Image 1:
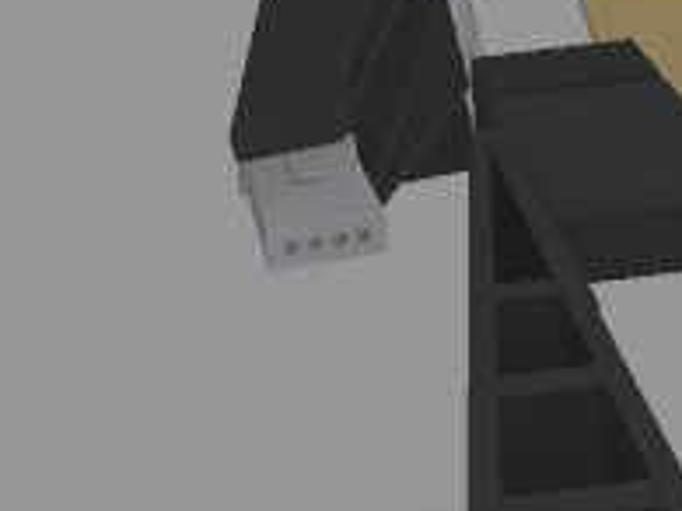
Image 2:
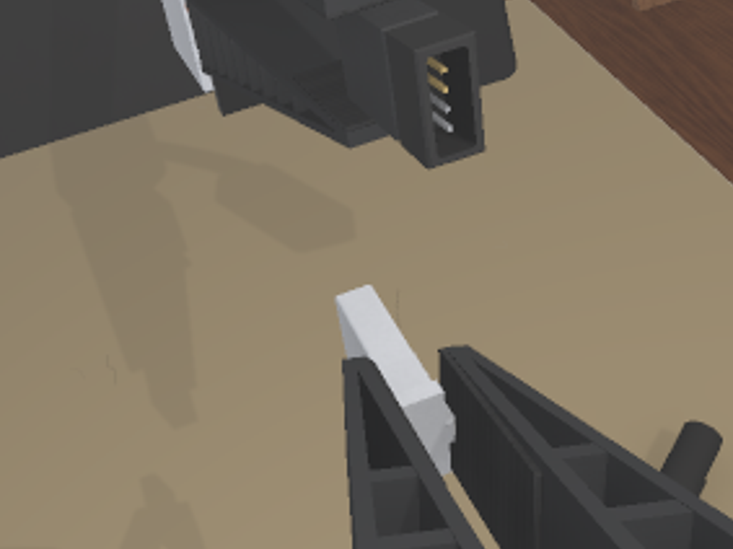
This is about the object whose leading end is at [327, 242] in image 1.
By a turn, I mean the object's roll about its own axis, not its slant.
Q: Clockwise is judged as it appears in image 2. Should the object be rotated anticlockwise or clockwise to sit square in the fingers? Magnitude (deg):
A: 11 degrees clockwise
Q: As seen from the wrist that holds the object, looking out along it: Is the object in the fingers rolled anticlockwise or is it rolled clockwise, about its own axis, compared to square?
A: anticlockwise
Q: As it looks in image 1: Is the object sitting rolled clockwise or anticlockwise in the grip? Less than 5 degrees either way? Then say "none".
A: clockwise
